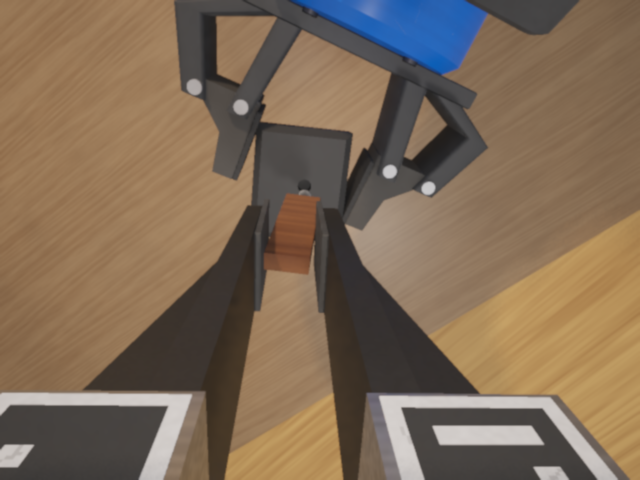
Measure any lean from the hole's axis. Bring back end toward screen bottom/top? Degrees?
Toward screen top, 8°
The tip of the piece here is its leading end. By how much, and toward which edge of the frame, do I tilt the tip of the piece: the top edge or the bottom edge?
8° toward the bottom edge
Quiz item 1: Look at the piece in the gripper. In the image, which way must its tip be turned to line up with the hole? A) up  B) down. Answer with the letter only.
B
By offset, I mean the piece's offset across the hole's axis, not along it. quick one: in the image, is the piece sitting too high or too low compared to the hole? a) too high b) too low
b
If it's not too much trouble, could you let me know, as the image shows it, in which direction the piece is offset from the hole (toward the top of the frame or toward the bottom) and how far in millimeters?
Toward the bottom of the frame, 1.7 mm
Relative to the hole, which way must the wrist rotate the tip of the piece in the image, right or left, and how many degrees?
Left, 6 degrees
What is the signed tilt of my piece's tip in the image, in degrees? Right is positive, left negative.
6°
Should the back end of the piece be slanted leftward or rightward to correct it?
It should be slanted rightward.
